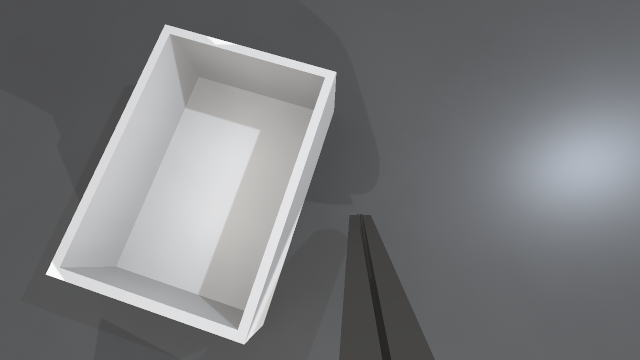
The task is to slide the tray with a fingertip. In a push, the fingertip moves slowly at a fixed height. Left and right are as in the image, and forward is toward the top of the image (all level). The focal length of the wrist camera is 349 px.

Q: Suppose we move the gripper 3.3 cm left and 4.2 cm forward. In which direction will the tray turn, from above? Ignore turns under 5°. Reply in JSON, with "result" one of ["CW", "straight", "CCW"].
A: {"result": "CCW"}
